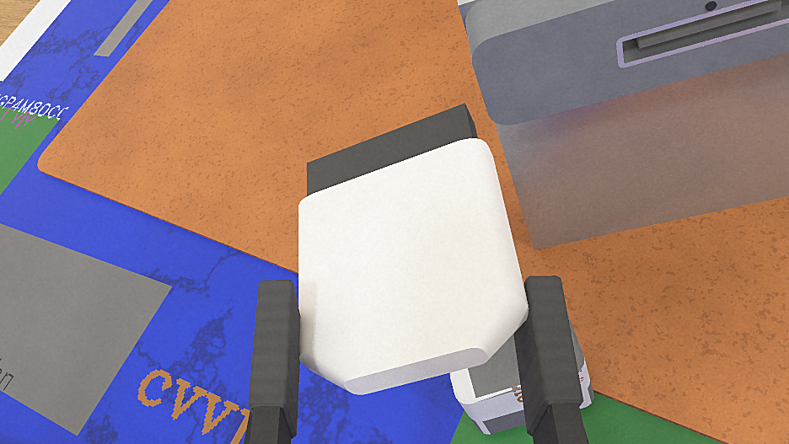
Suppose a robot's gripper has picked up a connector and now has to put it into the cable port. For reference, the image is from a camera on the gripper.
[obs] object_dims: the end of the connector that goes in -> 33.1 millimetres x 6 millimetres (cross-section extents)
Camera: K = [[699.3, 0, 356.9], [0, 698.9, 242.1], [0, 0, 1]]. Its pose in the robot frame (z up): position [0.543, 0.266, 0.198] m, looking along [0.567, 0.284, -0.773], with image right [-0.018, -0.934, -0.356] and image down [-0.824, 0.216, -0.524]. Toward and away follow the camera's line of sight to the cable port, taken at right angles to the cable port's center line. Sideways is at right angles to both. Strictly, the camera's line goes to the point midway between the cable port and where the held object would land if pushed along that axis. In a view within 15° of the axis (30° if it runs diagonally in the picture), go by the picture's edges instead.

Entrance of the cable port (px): (709, 28)
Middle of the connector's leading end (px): (388, 143)
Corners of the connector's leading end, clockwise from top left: (306, 162), (464, 101), (474, 123), (320, 180)
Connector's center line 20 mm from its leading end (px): (397, 222)
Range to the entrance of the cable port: 16.3 cm
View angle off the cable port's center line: 45.7°
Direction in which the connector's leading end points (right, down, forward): [-0.05, -0.79, 0.61]
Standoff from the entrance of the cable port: 20.9 mm
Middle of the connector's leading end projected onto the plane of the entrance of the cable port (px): (384, 69)
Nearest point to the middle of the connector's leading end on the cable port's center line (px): (744, 102)

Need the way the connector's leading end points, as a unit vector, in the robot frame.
[1.00, 0.05, -0.04]

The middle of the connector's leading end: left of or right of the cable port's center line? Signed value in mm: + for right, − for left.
-63.7

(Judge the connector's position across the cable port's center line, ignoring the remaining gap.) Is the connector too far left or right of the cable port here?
left

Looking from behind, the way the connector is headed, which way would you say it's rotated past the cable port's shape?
Counterclockwise.

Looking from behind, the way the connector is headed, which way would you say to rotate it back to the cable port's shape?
Clockwise.

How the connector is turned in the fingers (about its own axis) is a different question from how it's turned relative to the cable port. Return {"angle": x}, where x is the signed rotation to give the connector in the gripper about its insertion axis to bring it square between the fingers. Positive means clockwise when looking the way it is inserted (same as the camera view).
{"angle": 23.7}

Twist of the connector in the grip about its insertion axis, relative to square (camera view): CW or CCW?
CCW

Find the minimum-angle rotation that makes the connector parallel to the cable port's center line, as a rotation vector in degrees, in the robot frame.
[0, -2, -3]

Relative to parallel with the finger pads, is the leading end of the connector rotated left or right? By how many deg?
Left, 3.1°

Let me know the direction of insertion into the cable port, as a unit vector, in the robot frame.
[1.00, 0.00, 0.00]

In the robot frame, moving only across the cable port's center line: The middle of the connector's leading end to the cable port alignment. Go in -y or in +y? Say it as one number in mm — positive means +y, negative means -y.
-64.2

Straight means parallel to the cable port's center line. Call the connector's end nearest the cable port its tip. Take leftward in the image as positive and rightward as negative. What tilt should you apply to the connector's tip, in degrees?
-3.0°

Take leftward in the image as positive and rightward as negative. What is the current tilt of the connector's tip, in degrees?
3.0°

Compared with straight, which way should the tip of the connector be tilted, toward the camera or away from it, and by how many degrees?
Toward the camera, 2.1°

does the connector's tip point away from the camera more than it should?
yes

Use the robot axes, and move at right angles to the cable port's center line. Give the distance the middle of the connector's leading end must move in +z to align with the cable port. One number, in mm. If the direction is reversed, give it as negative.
-14.1
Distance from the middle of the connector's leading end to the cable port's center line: 65.7 mm
